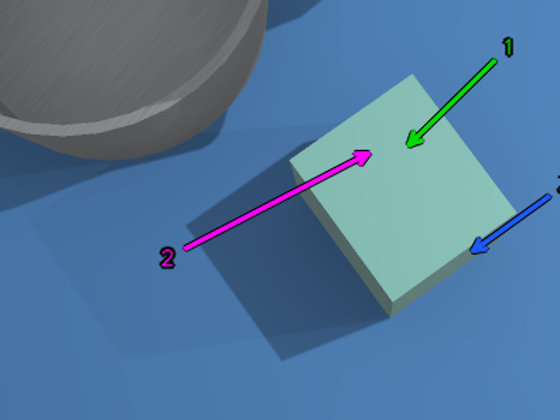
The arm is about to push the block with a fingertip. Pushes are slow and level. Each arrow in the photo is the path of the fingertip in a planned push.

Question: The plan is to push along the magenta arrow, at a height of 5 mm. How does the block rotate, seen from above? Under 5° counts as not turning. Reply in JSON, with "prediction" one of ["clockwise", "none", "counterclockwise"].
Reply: {"prediction": "clockwise"}
